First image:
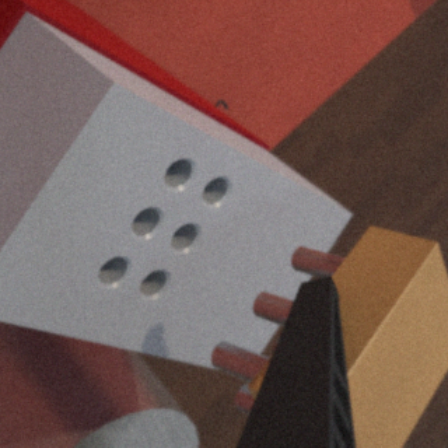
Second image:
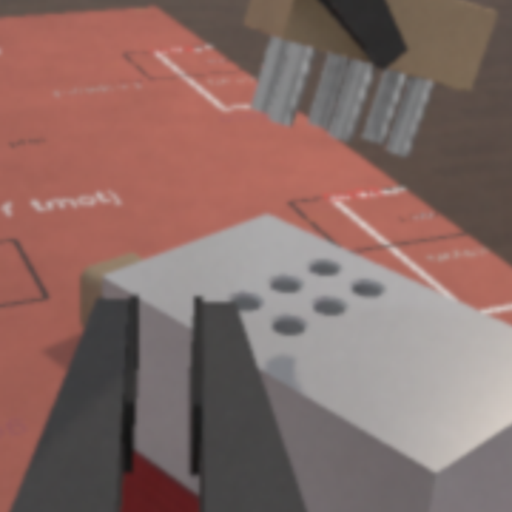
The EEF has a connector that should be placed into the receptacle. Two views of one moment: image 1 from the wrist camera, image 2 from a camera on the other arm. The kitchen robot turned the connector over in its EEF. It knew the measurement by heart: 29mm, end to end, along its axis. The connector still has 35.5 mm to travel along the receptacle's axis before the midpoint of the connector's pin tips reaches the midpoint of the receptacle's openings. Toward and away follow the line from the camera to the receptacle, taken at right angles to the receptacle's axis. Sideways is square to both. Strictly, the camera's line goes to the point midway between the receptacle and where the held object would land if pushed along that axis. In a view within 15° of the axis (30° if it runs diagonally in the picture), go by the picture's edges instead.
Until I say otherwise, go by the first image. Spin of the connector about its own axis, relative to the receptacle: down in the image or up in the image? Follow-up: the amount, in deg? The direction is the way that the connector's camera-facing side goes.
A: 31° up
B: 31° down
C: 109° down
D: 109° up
A

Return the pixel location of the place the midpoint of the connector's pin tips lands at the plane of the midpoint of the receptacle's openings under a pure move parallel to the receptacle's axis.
[171, 230]

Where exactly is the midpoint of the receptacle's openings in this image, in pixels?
[167, 231]

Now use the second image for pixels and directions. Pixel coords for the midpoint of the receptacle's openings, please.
[307, 294]

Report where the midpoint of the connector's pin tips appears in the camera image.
[329, 131]

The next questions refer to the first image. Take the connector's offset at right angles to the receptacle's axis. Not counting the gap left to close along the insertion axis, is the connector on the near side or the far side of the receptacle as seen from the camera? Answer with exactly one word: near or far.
far

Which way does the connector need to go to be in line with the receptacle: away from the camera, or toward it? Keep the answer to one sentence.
It needs to go toward the camera.

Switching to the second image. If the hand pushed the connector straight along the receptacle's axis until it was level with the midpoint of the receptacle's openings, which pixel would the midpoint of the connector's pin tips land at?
[312, 295]

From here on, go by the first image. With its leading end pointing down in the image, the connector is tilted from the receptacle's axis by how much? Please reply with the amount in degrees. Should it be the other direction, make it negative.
18

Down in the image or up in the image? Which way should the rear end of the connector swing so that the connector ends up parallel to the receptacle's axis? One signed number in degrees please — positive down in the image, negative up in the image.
18

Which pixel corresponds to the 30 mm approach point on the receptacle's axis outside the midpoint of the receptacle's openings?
[250, 310]

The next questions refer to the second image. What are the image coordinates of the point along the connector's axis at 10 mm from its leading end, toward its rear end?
[345, 80]

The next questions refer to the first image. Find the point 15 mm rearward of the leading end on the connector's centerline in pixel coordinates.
[336, 349]

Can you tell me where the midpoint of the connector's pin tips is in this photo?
[272, 326]

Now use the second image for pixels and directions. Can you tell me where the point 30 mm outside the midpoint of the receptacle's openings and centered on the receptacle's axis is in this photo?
[320, 158]
